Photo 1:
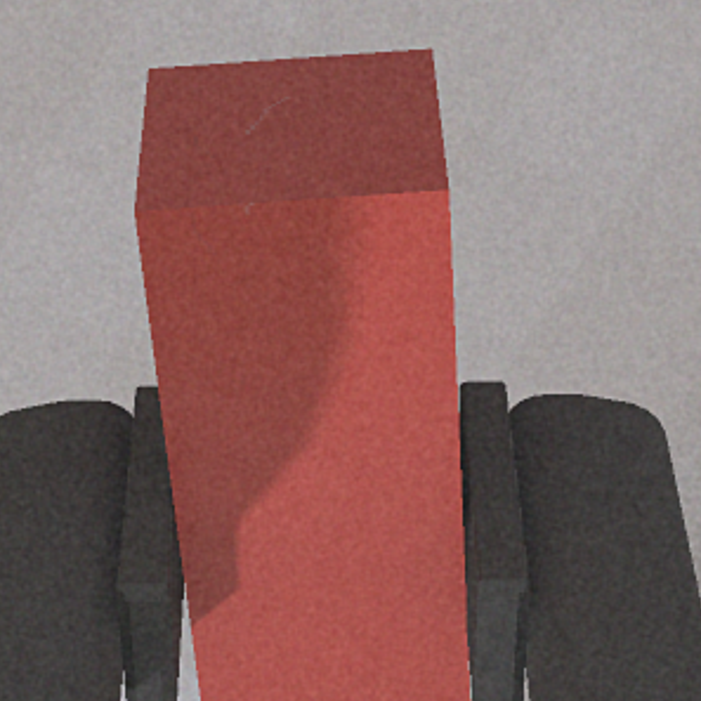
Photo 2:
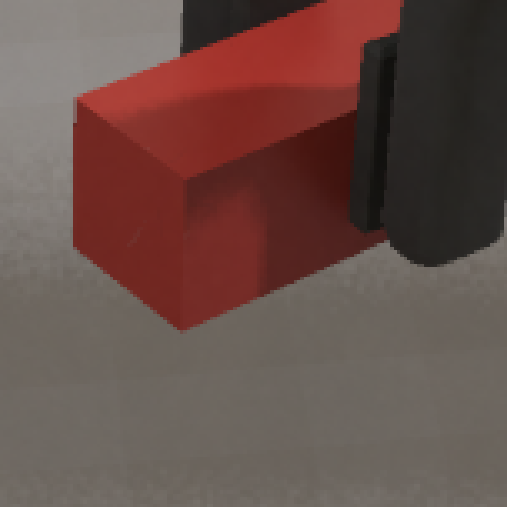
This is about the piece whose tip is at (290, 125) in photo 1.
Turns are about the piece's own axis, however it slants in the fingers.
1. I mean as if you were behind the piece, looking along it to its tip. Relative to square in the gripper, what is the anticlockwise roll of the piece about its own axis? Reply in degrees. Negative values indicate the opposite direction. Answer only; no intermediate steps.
0
